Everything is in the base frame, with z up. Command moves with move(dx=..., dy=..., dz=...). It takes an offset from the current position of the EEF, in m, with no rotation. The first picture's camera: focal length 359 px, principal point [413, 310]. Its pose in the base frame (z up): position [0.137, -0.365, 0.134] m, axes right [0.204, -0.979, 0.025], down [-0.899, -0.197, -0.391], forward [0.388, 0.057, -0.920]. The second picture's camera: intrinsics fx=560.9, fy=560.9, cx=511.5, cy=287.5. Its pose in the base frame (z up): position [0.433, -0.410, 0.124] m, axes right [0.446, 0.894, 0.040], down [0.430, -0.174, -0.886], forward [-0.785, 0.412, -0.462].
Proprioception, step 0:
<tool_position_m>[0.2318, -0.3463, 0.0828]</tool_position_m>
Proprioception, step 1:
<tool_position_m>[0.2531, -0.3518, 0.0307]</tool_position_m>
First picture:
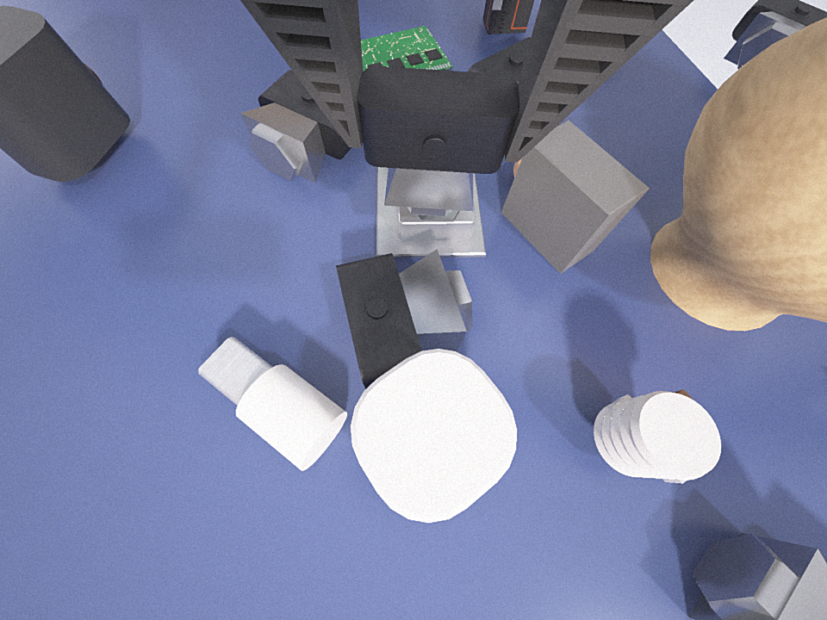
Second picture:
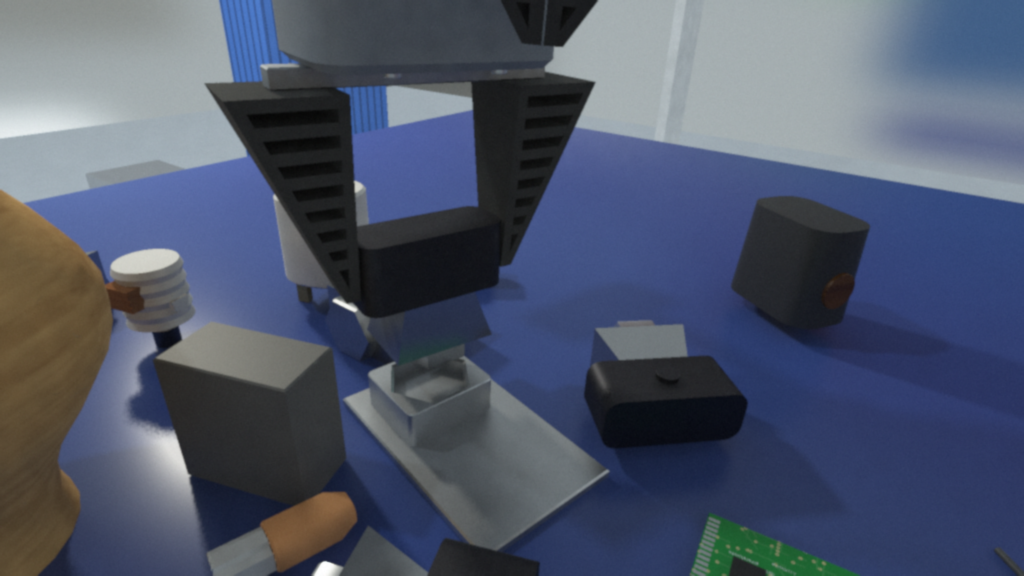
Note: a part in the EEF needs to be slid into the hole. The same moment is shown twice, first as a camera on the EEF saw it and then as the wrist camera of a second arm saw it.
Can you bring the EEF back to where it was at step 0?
move(dx=-0.0213, dy=0.0055, dz=0.0521)

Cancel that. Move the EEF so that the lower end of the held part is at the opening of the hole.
move(dx=0.0067, dy=-0.0027, dz=-0.0085)
